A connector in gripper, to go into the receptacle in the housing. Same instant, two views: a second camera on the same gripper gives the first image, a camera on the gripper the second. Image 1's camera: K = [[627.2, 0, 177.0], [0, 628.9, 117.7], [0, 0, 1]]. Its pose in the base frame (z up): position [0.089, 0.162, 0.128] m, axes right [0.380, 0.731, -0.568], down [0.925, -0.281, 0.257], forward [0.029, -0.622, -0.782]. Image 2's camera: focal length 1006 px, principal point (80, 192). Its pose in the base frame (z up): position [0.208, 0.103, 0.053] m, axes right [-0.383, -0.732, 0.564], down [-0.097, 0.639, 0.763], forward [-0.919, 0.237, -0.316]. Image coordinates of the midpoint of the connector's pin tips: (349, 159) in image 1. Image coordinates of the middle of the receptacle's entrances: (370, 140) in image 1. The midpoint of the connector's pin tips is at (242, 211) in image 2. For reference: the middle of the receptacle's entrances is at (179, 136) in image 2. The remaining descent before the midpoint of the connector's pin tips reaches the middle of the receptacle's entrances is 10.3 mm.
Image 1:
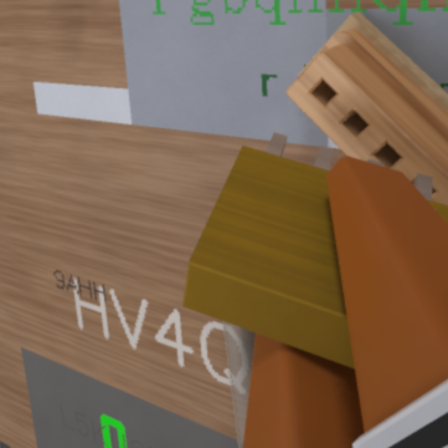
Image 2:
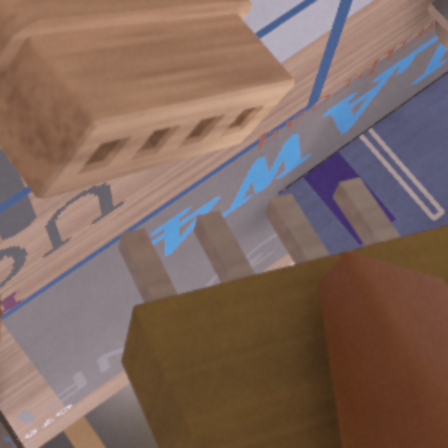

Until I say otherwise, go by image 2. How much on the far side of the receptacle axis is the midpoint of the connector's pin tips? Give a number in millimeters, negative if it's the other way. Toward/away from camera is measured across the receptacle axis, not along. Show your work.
Image 2: leading end at (242, 211), receptacle at (179, 136)
Image 1: leading end at (349, 159), receptacle at (370, 140)
Let g be the gap along the axis, d the offset away from image 2's camera, and s the offset to the right in image 2
s ≈ 0.2 mm
In image 2 it looks 9.8 mm out along the axis: 0.95 g + 0.3 d = 9.8
In image 1 it looks 0.0 mm across the axis (down is positive): -0.85 d - 0.52 s = 0.0
Solving: g = 10.4 mm, d = -0.1 mm
Answer: -0.1
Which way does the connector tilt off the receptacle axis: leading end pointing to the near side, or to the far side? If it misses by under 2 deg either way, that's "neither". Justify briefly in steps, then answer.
If it were straight, the connector would be seen about 78° from end-on
It's seen about 59° from end-on
Its back end leans 78 - 59 = 19° to the near side, so its leading end points to the far side
Answer: Far side
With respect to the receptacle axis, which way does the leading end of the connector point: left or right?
Right
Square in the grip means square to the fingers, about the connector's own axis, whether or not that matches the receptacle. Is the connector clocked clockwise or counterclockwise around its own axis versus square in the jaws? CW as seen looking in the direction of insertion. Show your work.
Across its leading end, its midline runs from (119, 240) to (356, 184)
Square in the fingers, that would run from (131, 212) to (339, 210)
So it's rolled about 18° counterclockwise
Answer: Counterclockwise
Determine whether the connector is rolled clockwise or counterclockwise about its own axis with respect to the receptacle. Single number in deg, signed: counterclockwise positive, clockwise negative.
24
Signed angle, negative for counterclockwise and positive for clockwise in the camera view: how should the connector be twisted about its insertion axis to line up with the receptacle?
24°
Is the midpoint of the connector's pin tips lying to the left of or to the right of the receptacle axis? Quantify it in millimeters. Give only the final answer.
0.2 mm right
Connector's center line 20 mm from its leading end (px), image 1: (330, 241)
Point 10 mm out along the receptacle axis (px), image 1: (350, 157)
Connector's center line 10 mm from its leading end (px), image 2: (288, 291)
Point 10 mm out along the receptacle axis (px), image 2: (238, 211)
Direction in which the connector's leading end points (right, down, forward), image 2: [-0.34, -0.73, 0.59]
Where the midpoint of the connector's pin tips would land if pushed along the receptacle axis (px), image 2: (180, 134)
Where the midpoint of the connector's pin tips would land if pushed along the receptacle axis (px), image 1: (369, 141)
